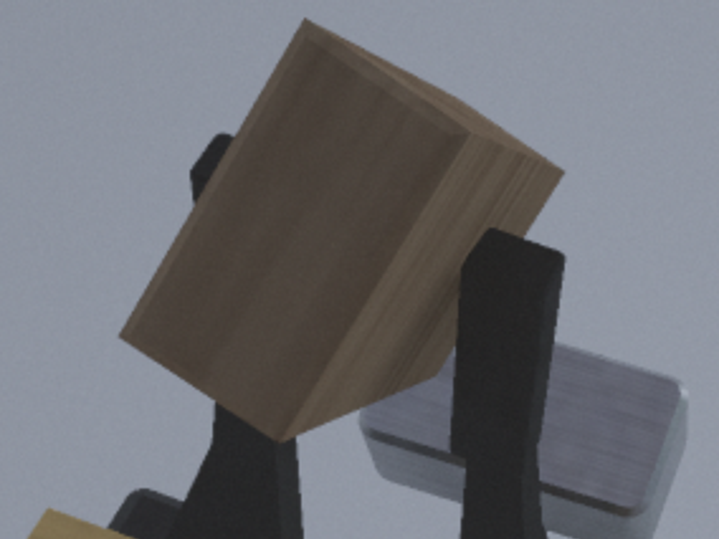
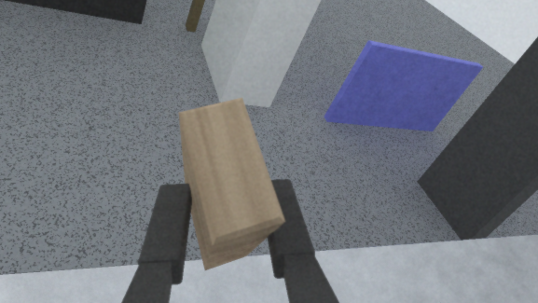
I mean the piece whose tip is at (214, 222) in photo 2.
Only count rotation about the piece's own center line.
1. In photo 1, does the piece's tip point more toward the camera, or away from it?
Toward
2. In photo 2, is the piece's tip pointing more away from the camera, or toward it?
Away
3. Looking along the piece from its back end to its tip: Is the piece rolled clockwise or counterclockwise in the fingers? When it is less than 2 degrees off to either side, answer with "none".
Counterclockwise
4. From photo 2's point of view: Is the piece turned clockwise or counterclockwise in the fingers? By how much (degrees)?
Counterclockwise, 15 degrees
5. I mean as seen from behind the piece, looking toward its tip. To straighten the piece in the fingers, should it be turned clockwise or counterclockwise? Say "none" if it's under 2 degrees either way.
Clockwise
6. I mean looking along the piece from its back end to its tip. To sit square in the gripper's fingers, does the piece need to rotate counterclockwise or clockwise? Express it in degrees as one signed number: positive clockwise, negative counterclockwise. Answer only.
+15
